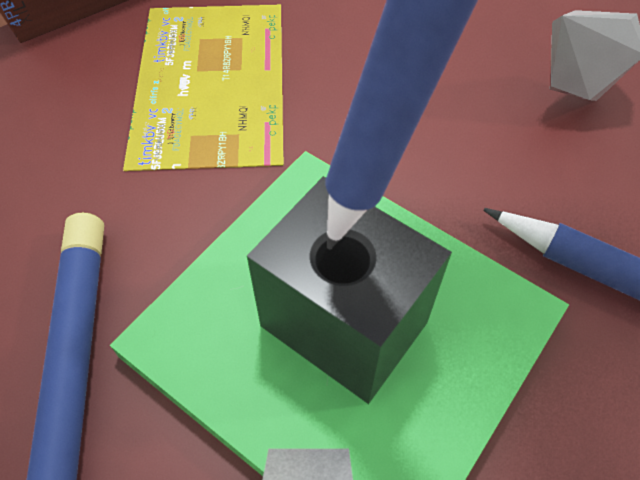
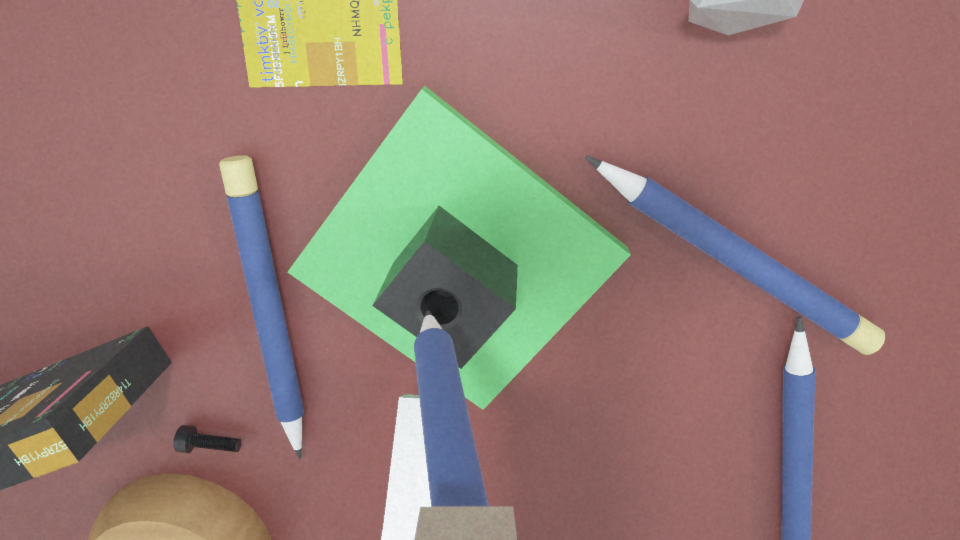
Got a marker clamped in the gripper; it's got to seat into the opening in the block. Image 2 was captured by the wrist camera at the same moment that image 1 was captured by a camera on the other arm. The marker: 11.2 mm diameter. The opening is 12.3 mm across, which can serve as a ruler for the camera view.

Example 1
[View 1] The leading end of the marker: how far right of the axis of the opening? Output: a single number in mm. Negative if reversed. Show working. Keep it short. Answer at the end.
Leading end at (329, 247), opening at (342, 256)
Gap along the axis ≈ 3.3 mm
Pushed straight in, it lands at (329, 254)
Its miss has a component of 13.8 px left
Scale that way ≈ 4.5 px/mm
Offset = 13.8 / 4.5 = 3.1 mm
So: -3.1

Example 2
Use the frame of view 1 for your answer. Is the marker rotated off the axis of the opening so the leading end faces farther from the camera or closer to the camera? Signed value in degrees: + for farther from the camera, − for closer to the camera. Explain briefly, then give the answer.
If it were straight, the marker would be seen about 32° from end-on
It's seen about 34° from end-on
Its back end leans 34 - 32 = 2° farther from the camera, so its leading end points closer to the camera
So: -2
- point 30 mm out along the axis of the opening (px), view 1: (348, 170)
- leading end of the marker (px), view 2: (428, 312)
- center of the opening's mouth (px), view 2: (438, 309)
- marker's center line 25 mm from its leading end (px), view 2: (434, 350)
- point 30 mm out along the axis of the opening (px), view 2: (426, 356)
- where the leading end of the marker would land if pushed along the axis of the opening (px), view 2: (429, 307)

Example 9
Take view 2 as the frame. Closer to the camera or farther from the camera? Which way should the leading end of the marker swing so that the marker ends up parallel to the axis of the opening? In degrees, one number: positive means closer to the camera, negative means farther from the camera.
+3
